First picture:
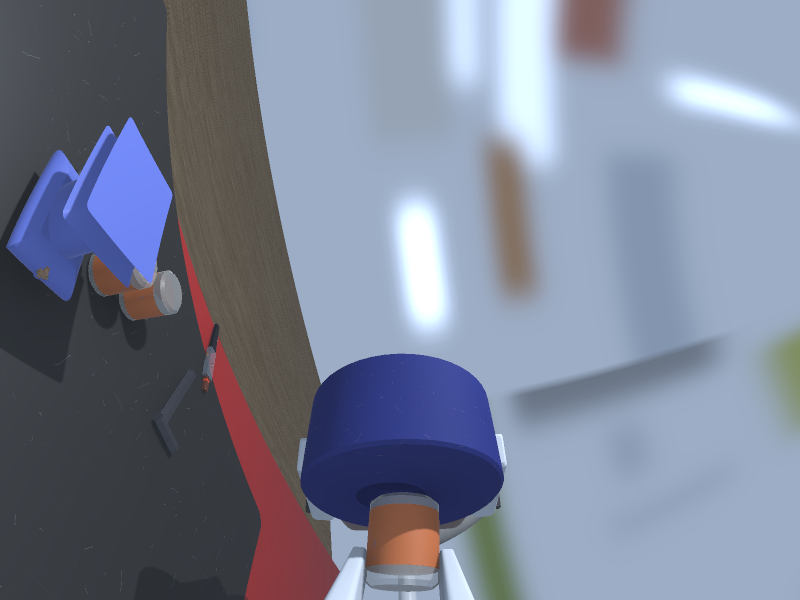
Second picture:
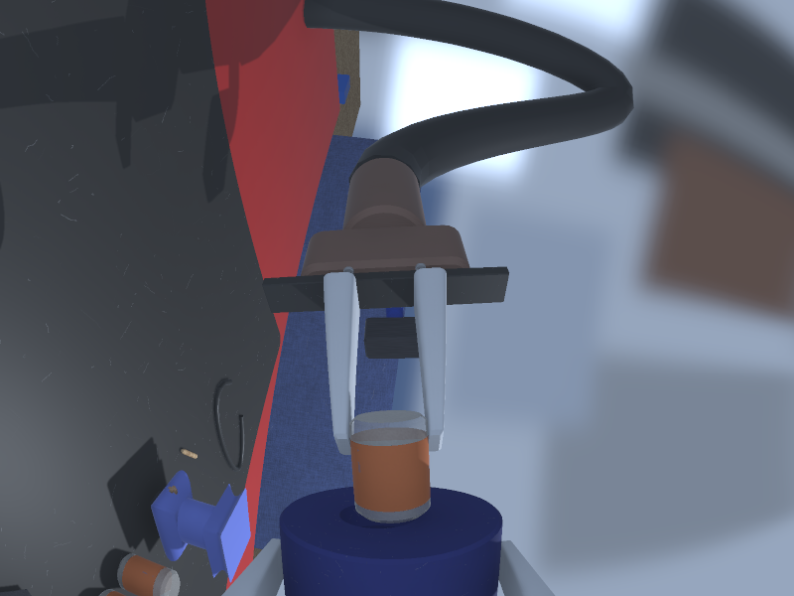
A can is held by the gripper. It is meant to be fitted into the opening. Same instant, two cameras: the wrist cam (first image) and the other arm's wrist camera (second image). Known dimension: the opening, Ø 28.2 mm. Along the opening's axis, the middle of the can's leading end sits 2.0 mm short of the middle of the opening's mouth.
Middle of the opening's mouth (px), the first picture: (391, 497)
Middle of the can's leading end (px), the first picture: (404, 502)
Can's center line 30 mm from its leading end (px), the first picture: (402, 574)
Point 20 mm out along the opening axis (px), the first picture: (391, 543)
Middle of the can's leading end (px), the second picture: (393, 509)
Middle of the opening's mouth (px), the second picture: (378, 514)
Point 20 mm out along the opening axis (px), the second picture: (378, 462)
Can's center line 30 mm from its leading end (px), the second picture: (388, 431)
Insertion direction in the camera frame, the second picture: [0.00, 0.98, -0.20]
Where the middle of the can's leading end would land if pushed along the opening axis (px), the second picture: (393, 514)
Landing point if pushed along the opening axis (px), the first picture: (404, 497)
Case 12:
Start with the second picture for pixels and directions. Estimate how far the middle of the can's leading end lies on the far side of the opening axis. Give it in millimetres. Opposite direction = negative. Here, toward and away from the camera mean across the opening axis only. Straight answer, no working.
-0.2
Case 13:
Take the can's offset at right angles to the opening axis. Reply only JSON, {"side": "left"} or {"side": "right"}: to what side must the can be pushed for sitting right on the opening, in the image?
{"side": "left"}
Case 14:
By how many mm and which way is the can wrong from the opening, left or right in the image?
5.3 mm right
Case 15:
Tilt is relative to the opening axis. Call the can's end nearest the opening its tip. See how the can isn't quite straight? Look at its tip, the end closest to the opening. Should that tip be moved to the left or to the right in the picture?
Left
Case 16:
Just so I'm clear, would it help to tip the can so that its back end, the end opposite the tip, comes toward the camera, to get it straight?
No
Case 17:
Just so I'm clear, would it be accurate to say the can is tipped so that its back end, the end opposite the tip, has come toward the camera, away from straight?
Yes
